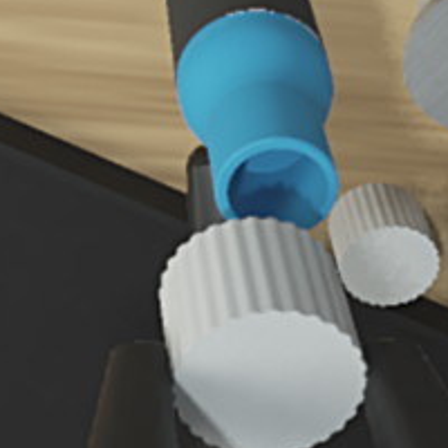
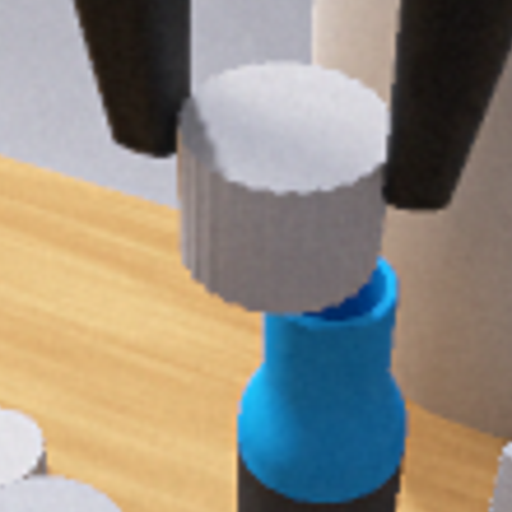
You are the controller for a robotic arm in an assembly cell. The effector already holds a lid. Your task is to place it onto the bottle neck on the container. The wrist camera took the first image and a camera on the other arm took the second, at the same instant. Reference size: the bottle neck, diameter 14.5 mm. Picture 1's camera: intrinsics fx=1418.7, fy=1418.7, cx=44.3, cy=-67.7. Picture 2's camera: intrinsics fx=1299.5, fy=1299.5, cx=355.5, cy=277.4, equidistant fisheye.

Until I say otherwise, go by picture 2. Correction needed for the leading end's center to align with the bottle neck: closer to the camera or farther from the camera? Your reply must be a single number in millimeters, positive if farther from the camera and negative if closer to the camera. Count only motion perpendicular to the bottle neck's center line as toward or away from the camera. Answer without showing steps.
5
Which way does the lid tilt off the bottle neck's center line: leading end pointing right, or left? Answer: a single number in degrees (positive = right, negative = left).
-1
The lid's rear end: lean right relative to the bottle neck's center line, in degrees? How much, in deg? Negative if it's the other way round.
1
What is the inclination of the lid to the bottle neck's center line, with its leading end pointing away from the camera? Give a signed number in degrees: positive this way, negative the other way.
1
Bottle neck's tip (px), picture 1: (277, 190)
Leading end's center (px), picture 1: (249, 289)
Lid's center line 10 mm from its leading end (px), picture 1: (262, 351)
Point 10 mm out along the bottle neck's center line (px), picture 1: (289, 244)
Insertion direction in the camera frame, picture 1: [0.02, -0.43, 0.90]
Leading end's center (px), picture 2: (279, 243)
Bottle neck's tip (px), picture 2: (332, 282)
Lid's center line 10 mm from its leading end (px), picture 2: (284, 165)
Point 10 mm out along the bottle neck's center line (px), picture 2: (336, 210)
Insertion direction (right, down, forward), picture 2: [-0.06, 0.74, 0.67]
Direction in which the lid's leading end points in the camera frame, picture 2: [-0.09, 0.72, 0.69]
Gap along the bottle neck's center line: 10 mm
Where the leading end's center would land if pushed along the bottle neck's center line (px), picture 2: (277, 313)
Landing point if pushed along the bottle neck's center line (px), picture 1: (240, 236)
